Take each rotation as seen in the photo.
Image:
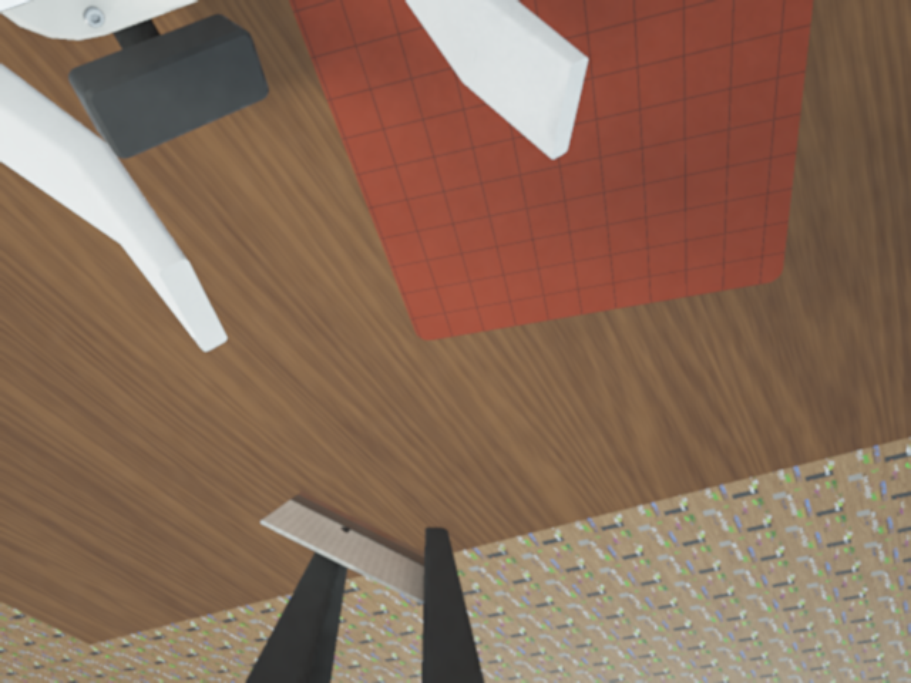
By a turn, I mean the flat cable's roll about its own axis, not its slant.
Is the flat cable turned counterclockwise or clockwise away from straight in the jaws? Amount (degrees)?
26 degrees clockwise
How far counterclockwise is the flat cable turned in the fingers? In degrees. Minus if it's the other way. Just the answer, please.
-26
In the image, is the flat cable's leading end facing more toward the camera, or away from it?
Away
